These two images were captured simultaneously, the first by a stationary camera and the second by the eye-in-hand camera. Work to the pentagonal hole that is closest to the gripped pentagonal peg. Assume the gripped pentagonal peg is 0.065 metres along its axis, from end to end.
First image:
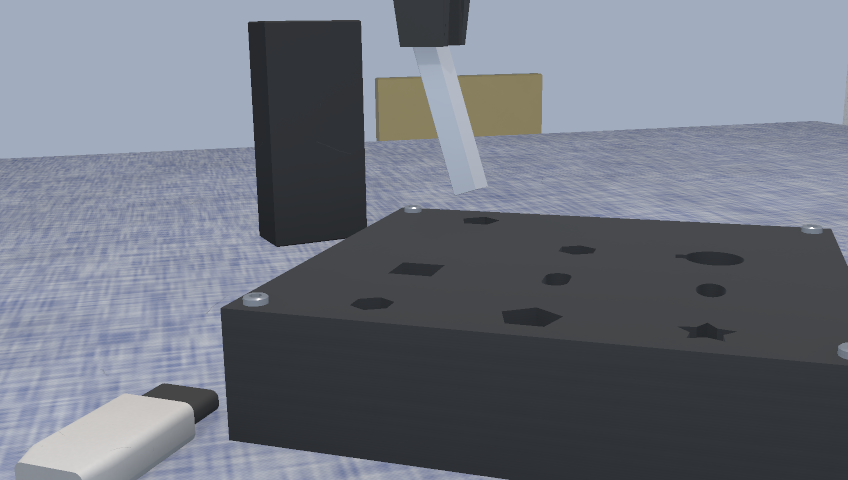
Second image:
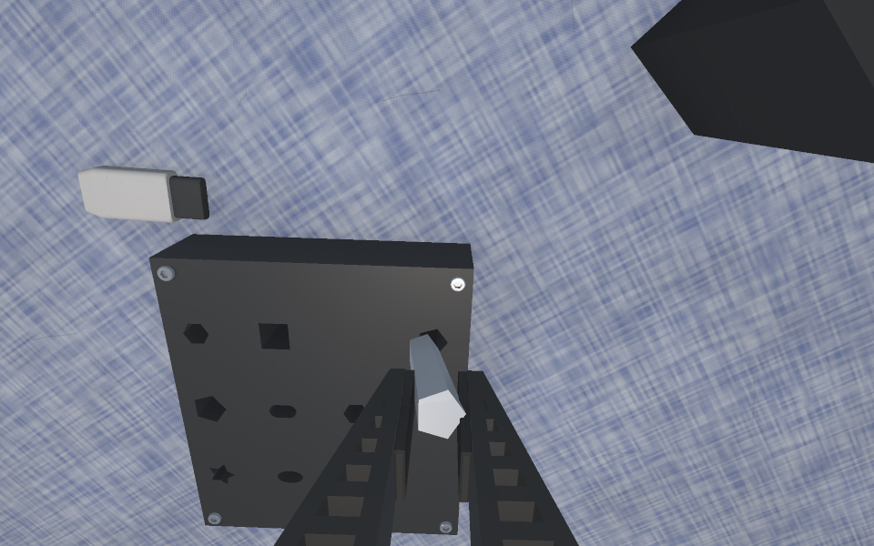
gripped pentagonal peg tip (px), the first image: [469, 191]
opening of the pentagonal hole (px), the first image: [479, 220]
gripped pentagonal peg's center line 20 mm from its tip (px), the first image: [451, 126]
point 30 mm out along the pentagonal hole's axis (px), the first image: [479, 121]
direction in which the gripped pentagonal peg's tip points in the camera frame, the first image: [0.27, 0.96, 0.03]
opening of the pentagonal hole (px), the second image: [431, 342]
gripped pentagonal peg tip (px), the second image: [422, 349]
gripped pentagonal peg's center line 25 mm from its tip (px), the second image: [427, 367]
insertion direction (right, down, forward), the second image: [0.02, -0.37, 0.93]
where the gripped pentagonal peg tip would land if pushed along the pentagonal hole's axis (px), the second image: [423, 336]
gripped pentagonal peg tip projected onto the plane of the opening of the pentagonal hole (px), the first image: [469, 222]
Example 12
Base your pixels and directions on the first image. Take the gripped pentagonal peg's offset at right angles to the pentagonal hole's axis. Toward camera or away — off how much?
2.4 mm toward the camera.
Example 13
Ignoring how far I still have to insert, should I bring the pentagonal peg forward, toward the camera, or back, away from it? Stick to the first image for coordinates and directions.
I should bring it back.
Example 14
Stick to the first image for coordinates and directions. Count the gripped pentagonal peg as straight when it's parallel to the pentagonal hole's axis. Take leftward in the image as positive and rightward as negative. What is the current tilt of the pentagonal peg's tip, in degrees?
-16°
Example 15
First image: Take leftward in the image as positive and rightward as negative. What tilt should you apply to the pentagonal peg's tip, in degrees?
16°
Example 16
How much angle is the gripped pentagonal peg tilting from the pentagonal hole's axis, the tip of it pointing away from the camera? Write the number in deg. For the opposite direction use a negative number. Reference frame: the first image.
-11
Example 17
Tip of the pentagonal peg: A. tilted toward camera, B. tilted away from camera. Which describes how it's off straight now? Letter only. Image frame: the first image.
A
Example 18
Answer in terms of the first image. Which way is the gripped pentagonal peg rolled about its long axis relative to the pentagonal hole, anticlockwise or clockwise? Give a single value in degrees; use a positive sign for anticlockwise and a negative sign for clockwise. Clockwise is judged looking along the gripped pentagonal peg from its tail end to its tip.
1
